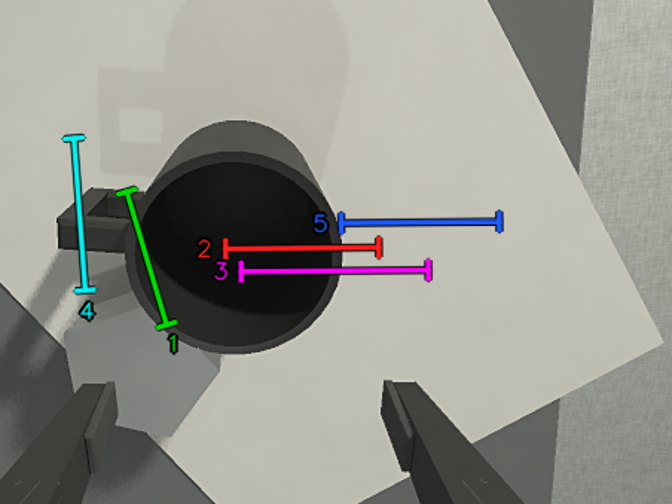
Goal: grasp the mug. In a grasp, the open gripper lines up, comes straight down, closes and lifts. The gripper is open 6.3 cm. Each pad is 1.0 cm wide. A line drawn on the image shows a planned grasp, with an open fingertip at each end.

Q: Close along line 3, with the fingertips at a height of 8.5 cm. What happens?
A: The fingers miss it, and close on air.
